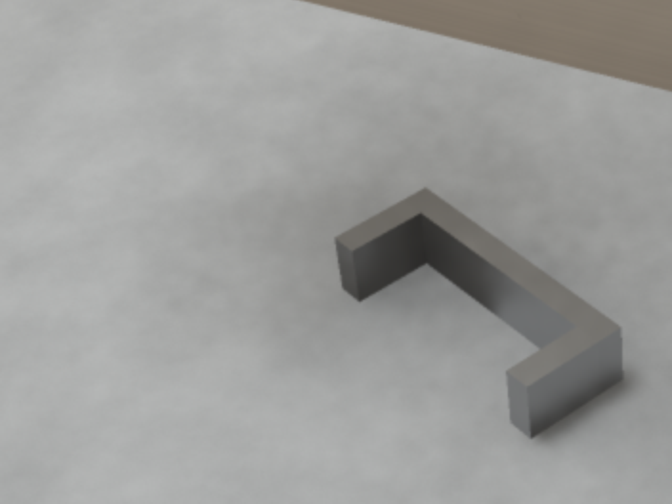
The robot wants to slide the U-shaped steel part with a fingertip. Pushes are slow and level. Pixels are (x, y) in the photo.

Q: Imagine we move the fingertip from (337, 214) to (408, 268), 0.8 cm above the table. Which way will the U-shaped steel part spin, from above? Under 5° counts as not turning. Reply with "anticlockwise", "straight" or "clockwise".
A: straight
